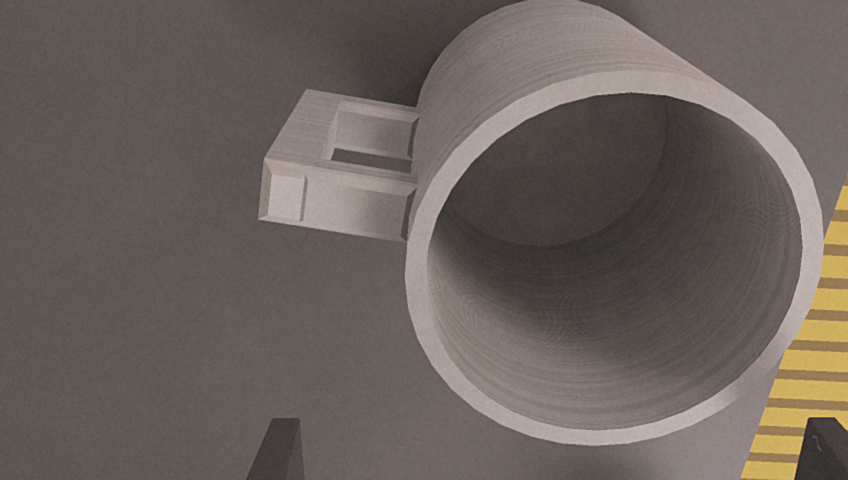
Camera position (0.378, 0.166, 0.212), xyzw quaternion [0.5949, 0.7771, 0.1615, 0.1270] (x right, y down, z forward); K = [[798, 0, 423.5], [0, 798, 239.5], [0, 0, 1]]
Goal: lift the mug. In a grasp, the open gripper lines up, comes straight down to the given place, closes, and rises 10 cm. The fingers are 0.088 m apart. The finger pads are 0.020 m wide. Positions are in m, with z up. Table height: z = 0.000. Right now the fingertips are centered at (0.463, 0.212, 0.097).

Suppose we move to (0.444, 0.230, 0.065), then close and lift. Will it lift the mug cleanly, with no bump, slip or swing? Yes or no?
No

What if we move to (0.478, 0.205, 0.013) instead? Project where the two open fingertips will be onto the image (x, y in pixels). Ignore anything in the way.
(313, 300) and (625, 299)

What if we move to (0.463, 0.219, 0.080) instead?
(352, 413) and (794, 412)

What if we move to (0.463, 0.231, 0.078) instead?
(408, 419) and (842, 419)
